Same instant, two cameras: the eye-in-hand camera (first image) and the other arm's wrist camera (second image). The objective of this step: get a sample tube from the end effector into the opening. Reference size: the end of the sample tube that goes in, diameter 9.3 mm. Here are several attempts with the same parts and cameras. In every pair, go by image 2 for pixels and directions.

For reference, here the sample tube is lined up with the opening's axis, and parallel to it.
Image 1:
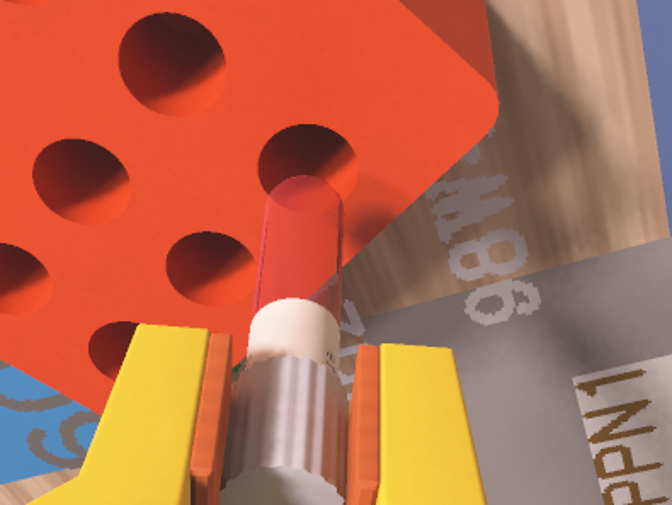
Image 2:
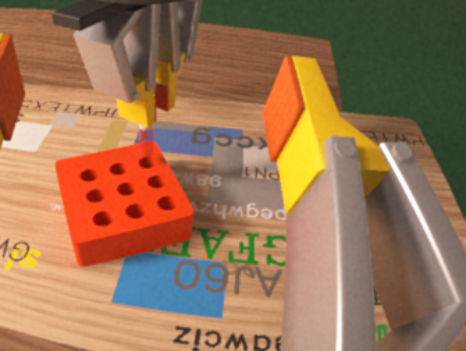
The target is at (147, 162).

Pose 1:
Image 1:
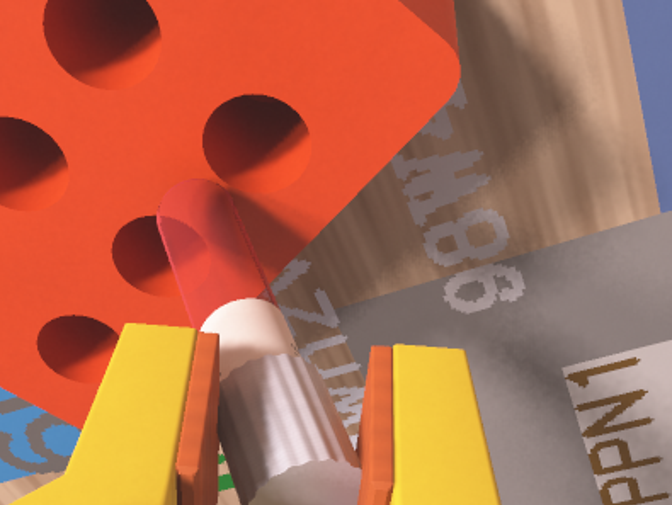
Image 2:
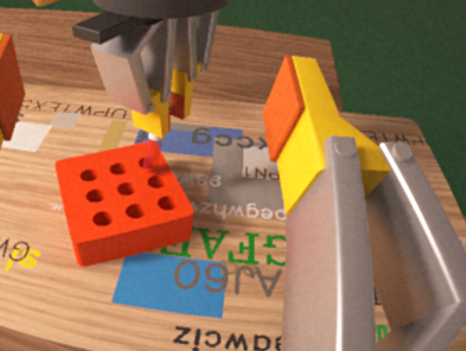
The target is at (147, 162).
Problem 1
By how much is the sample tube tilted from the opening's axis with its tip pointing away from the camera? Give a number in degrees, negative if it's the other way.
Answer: -16

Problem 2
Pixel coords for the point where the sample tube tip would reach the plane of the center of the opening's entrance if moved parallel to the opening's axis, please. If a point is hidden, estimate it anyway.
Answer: (149, 172)

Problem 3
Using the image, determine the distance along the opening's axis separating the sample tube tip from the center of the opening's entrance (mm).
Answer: 2.5

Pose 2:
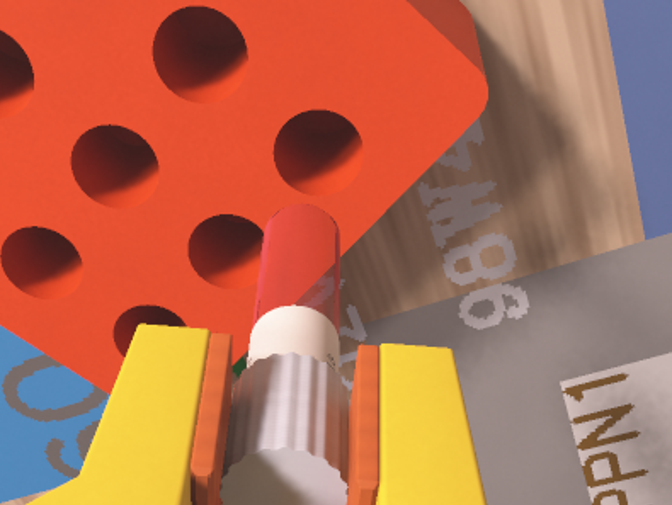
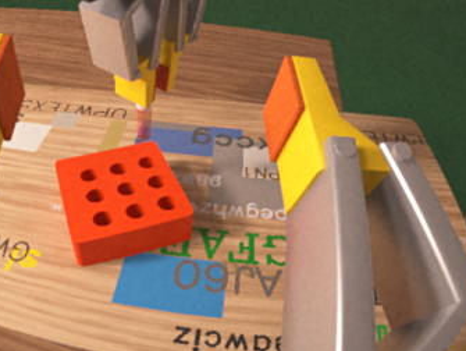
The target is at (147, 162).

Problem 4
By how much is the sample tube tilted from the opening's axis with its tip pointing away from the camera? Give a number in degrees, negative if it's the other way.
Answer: 0

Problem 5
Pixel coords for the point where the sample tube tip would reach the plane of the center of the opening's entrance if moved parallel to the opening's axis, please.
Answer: (145, 163)

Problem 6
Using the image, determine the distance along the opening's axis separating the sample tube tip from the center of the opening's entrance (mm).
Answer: 23.2

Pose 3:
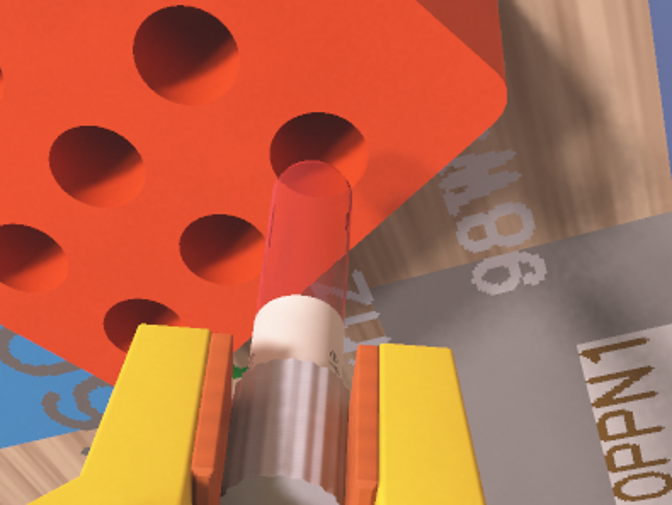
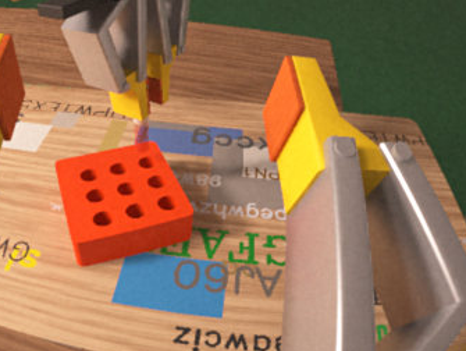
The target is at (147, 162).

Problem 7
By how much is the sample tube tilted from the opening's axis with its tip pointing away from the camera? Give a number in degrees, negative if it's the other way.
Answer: 1

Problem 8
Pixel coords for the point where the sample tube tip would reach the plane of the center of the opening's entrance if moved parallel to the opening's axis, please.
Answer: (142, 161)

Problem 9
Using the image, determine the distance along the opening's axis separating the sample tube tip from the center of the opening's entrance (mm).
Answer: 11.2

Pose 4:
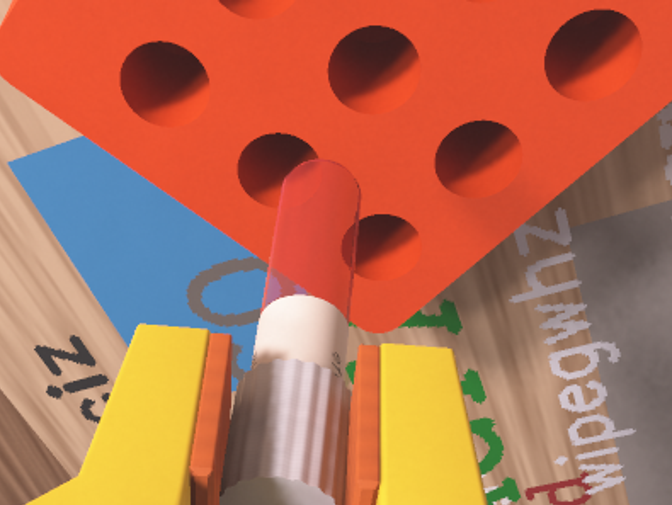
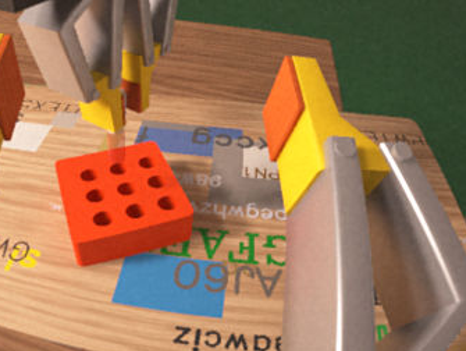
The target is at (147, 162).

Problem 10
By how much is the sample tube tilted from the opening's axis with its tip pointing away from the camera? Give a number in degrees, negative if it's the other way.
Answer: 5

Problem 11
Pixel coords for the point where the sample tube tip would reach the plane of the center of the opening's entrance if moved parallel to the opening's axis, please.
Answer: (120, 194)

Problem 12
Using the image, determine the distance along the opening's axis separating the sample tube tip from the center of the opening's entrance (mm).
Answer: 28.7

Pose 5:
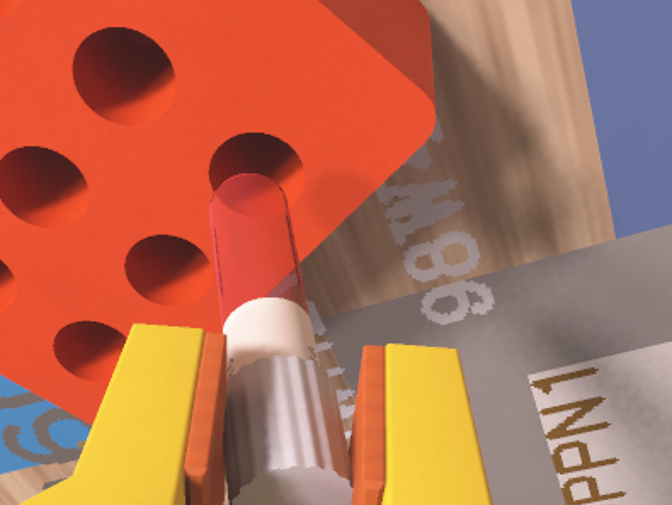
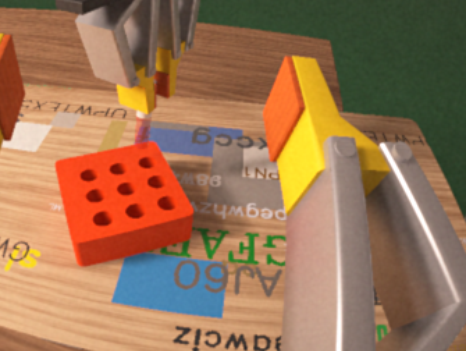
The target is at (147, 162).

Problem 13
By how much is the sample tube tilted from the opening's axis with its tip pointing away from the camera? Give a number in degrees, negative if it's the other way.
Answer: -8

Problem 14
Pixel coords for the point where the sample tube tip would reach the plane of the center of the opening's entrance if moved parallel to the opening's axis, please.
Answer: (141, 160)

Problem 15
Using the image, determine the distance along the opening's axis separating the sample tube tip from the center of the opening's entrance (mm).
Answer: 12.5
